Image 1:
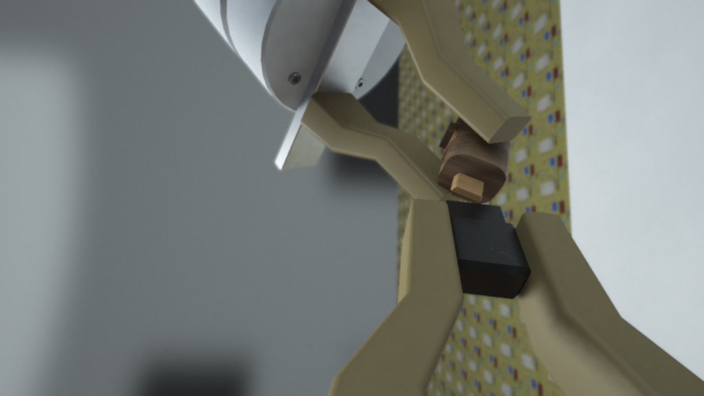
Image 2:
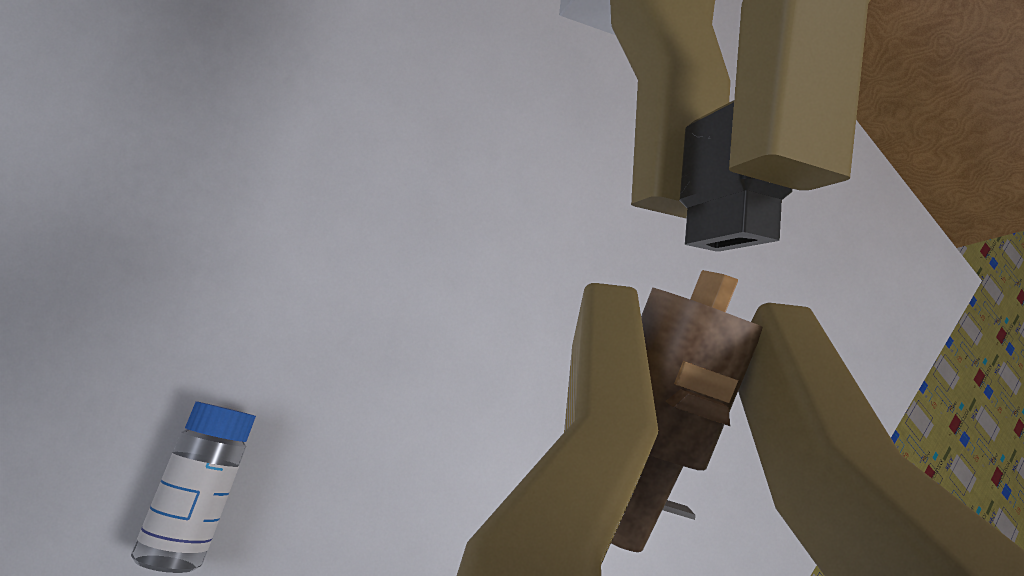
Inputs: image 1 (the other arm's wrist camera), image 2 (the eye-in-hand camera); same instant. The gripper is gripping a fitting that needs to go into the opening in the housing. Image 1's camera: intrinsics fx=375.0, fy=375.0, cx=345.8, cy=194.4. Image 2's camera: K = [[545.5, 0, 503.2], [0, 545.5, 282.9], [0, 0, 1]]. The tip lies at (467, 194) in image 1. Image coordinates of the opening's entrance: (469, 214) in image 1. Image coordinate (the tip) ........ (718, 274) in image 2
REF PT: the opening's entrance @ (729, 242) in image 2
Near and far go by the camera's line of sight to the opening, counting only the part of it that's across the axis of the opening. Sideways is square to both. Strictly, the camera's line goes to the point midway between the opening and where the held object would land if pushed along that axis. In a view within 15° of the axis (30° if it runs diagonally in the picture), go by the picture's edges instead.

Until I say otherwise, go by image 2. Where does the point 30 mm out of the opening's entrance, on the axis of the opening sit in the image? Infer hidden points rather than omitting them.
(717, 416)
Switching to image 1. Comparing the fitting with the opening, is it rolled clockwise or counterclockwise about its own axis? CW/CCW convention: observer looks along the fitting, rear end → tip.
Counterclockwise
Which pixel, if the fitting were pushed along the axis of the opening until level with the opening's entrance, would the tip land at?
(470, 207)
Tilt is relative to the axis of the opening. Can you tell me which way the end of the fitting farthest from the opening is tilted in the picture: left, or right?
Right
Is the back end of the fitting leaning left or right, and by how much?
Right, 17°
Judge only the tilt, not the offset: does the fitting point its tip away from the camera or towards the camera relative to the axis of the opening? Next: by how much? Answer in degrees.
3° away
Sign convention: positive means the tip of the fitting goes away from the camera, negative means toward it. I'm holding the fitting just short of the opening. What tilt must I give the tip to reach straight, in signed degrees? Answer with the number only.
-3
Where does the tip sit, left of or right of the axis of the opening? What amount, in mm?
1 mm right
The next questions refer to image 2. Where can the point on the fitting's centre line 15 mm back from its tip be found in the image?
(686, 355)
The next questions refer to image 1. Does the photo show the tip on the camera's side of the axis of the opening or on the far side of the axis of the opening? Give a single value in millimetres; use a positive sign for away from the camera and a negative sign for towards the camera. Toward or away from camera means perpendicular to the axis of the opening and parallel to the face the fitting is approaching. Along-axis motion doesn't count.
-2
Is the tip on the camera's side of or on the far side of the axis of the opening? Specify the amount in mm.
2 mm to the camera's side
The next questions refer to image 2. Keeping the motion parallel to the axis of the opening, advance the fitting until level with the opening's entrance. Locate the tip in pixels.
(720, 240)
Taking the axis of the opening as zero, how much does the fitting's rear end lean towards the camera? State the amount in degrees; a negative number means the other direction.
-5
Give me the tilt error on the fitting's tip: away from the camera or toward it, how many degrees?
Toward the camera, 5°
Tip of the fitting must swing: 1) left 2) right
1
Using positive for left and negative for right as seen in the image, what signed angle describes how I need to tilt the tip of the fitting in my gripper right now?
17°
